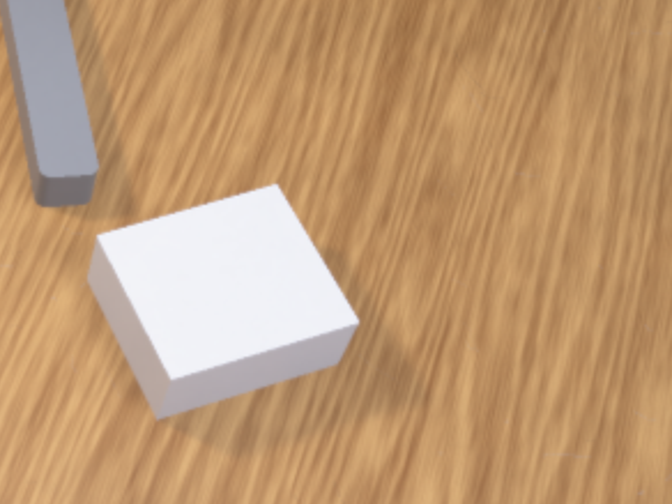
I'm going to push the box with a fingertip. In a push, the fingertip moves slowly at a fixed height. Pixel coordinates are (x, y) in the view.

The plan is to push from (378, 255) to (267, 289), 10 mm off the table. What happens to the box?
It slides along with almost no turn.
